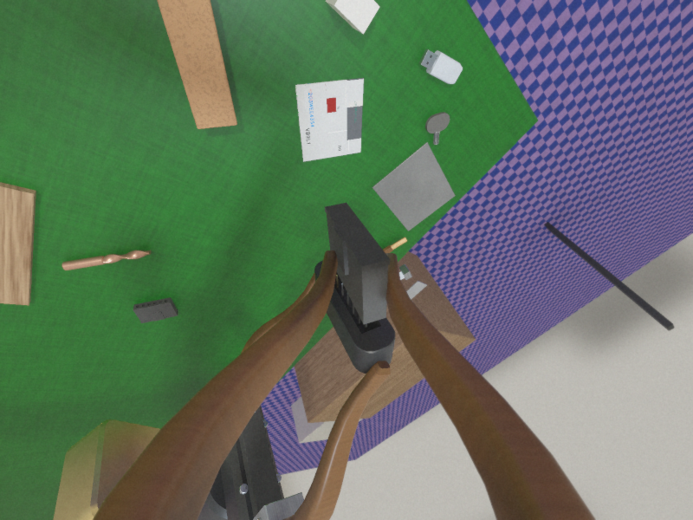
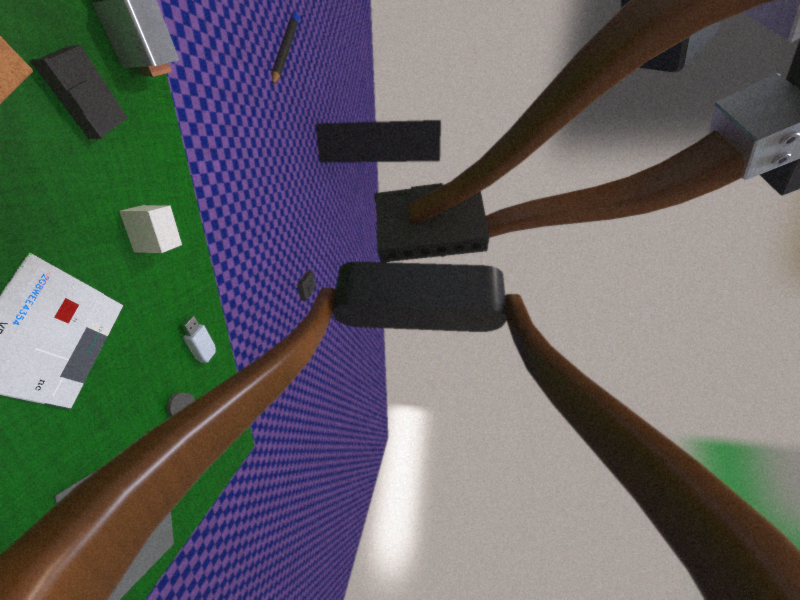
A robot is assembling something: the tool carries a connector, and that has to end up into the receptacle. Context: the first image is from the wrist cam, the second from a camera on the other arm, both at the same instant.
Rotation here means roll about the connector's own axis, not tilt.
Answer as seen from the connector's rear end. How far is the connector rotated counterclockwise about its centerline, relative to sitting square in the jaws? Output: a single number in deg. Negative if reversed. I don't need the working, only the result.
22

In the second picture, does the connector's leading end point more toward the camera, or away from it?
toward

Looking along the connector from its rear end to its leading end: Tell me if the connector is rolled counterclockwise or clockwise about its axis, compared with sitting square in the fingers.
counterclockwise
